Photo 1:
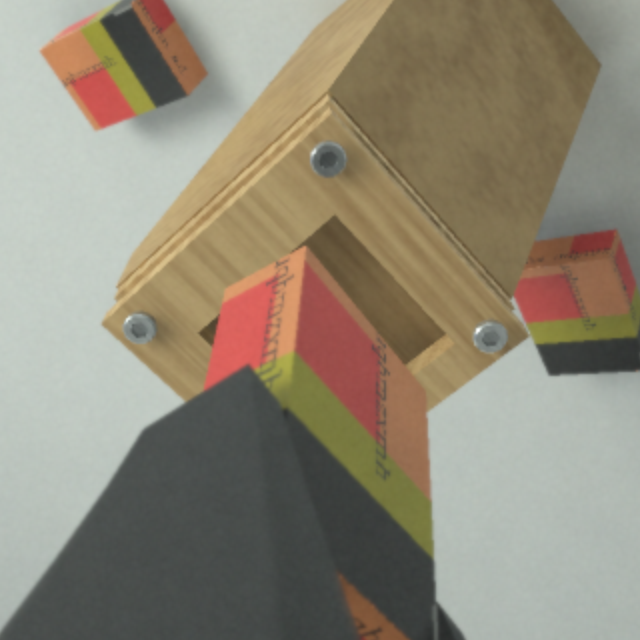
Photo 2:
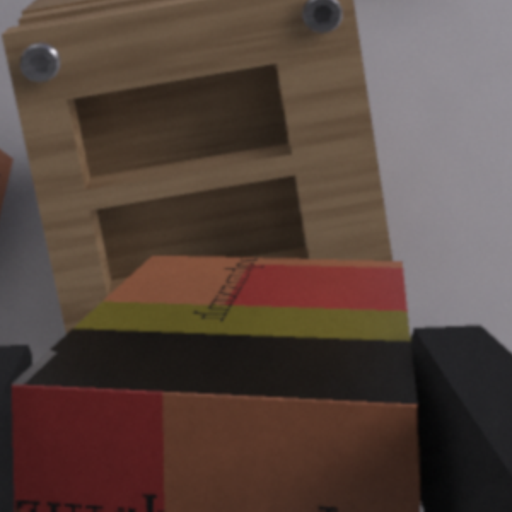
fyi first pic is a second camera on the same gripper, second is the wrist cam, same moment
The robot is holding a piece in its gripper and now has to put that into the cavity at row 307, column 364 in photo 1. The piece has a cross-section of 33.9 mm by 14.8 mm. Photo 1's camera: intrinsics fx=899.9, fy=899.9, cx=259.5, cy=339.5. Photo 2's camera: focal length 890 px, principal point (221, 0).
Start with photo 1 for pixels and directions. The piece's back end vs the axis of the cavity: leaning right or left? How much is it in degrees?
left, 6.0 degrees
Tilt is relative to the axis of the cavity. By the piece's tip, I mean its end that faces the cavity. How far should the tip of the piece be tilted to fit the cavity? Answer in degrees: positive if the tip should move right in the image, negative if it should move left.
-6.0°
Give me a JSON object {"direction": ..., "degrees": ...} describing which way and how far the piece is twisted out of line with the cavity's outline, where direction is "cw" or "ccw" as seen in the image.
{"direction": "cw", "degrees": 7.8}
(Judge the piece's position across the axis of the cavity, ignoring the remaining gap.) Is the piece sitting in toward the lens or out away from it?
in
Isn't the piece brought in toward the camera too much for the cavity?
Yes
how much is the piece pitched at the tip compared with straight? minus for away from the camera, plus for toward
+15.4°
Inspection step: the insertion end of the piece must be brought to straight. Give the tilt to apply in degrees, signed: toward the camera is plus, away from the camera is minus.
-15.4°
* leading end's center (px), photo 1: (329, 341)
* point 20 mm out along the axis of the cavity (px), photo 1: (371, 353)
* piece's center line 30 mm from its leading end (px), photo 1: (318, 492)
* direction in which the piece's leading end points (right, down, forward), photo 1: [0.10, -0.66, 0.75]
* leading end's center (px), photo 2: (275, 313)
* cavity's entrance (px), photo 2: (200, 236)
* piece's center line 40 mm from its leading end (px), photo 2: (224, 443)
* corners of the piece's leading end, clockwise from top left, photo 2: (152, 255), (402, 261), (405, 375), (154, 364)
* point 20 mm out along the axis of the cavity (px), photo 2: (200, 293)
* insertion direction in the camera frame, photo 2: [-0.02, -0.16, 0.99]
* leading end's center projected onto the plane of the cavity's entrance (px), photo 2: (261, 222)
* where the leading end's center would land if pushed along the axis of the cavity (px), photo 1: (324, 271)
